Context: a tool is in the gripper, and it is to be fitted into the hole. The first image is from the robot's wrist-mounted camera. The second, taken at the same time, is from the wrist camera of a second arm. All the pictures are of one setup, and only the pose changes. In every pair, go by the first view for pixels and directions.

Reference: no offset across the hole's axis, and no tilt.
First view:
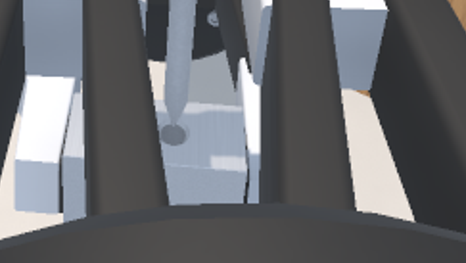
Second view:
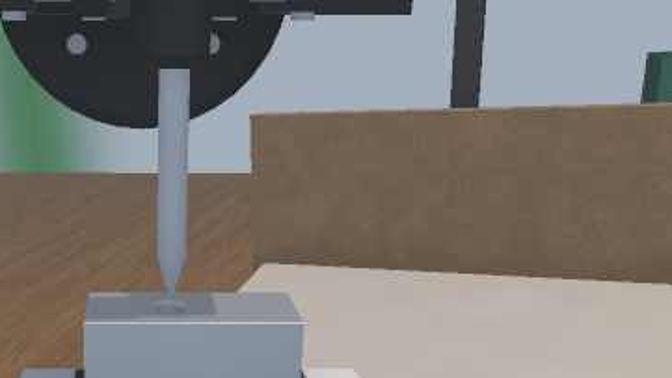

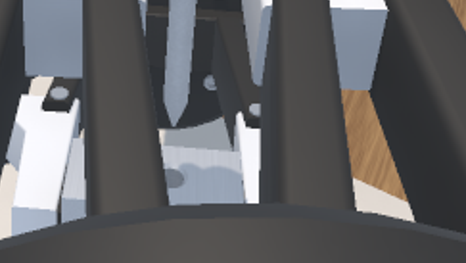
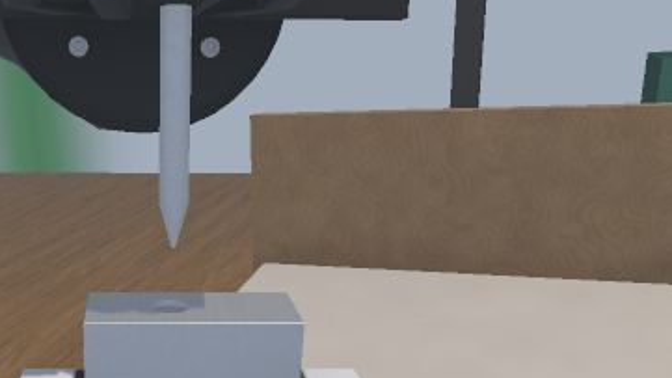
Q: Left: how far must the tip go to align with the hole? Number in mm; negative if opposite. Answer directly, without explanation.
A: -0.2
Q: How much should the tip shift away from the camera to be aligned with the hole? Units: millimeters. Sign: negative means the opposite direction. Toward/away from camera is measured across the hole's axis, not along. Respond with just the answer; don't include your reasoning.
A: -1.9
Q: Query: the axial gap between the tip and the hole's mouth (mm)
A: 11.1 mm

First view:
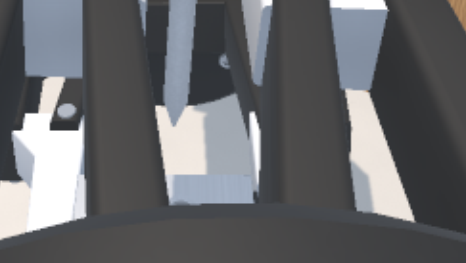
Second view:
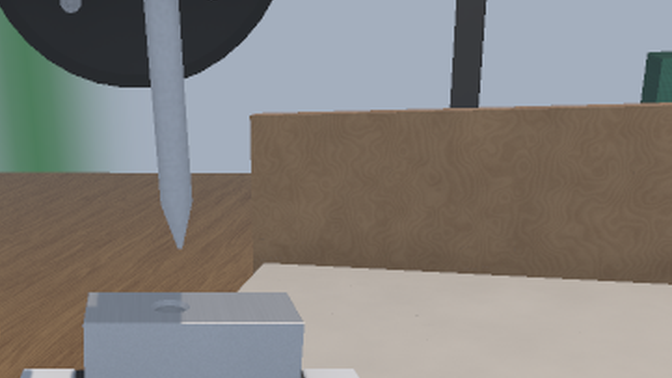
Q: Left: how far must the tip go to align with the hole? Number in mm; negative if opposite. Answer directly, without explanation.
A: -0.4
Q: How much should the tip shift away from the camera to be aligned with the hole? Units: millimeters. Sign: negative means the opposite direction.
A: -9.5
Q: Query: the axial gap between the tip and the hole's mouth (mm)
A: 13.0 mm

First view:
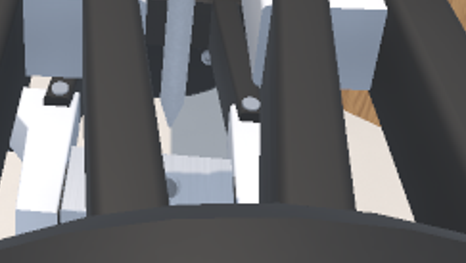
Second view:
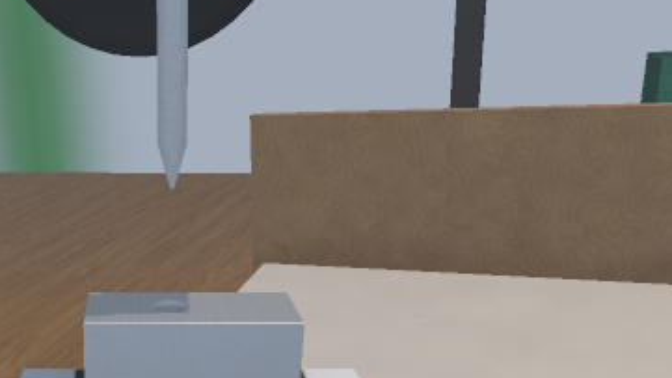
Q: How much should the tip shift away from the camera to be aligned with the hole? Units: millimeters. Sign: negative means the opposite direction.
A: +1.9
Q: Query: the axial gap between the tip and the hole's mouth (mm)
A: 20.3 mm
